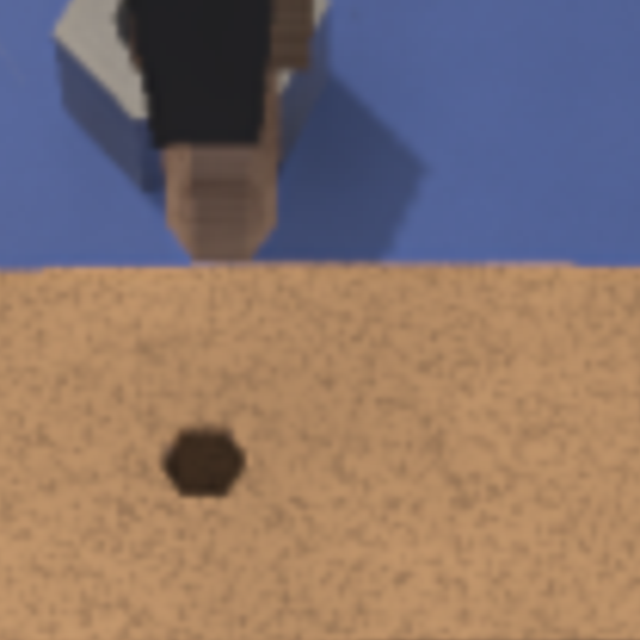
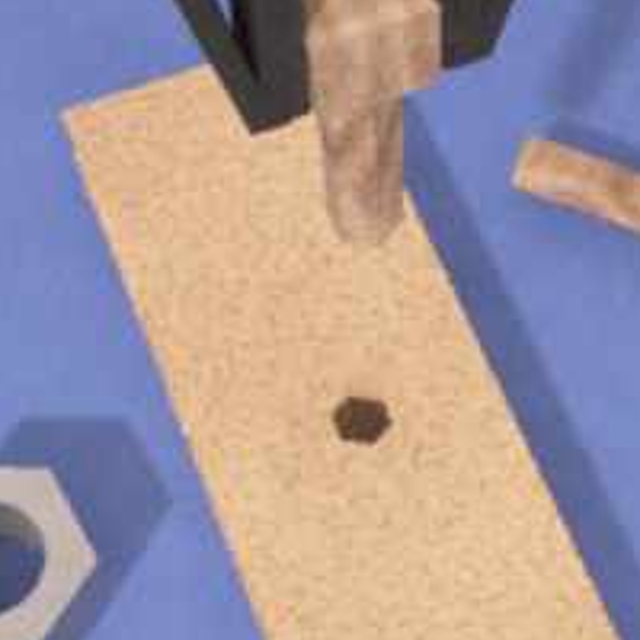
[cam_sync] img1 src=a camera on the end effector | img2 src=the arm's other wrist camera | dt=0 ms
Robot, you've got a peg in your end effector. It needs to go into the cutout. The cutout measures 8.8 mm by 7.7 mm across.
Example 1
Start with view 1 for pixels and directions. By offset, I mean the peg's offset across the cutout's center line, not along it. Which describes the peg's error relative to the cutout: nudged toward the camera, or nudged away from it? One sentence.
It's nudged toward the camera.
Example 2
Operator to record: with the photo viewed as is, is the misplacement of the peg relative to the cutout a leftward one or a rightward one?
Rightward
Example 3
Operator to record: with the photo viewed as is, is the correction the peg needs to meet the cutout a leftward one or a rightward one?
Leftward
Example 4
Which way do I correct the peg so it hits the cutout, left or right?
left
